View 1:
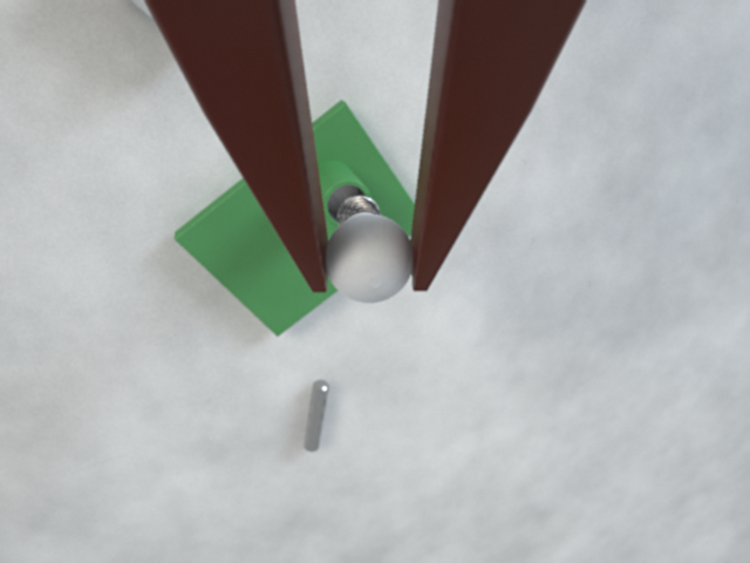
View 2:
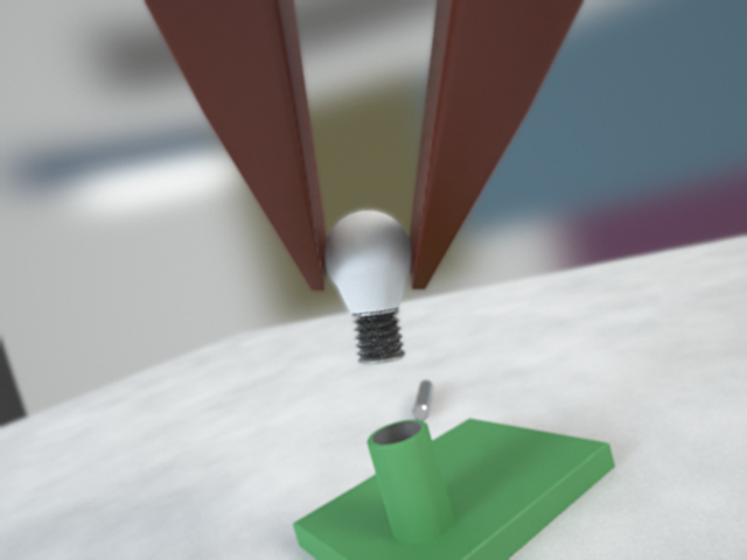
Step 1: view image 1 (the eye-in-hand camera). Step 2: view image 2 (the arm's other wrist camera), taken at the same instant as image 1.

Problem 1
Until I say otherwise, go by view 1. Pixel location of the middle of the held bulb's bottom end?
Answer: [358, 214]

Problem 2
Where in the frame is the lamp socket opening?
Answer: [347, 204]

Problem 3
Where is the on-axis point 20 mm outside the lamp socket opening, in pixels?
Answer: [364, 227]

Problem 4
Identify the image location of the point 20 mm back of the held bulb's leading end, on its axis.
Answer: [366, 248]

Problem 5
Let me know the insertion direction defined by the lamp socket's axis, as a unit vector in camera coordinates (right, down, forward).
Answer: [-0.27, -0.44, 0.85]

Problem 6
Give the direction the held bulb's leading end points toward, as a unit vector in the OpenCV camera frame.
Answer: [-0.13, -0.52, 0.84]

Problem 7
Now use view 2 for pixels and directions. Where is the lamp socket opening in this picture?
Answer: [396, 432]

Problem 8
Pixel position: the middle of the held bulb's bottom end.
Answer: [381, 359]

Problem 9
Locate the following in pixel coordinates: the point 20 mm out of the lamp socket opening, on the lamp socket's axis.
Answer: [375, 355]

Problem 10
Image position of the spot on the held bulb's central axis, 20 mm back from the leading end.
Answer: [370, 276]

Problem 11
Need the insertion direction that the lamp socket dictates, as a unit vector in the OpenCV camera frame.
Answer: [0.27, 0.96, 0.07]

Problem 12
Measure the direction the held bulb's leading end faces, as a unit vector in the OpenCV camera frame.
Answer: [0.13, 0.99, -0.01]

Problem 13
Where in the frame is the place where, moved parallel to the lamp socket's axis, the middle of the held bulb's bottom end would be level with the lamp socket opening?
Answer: [403, 436]

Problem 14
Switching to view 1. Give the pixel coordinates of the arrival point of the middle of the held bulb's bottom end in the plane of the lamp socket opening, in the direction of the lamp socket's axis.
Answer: [342, 193]

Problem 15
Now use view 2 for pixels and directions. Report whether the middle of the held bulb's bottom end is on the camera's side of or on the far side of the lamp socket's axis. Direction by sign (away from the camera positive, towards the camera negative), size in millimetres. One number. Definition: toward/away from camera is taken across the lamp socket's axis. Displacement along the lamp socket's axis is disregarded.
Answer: -3.9

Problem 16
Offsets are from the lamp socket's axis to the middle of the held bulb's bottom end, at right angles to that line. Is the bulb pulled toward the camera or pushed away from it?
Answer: pulled

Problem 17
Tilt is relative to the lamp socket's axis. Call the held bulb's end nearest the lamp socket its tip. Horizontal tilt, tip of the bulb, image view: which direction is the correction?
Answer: Right

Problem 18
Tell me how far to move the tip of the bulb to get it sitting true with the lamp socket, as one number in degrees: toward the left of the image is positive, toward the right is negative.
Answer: -8.6°

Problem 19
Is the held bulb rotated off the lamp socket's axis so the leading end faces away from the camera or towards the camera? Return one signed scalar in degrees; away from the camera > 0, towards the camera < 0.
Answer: -4.1

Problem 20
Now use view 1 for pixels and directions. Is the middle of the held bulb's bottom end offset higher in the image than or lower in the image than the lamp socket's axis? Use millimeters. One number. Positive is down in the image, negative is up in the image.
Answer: -3.8

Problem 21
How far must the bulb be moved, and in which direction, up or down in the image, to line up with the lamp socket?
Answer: 3.8 mm down

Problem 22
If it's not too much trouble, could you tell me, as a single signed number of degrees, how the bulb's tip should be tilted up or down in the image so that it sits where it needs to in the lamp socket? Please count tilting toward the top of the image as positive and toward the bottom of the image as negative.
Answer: -4.4°
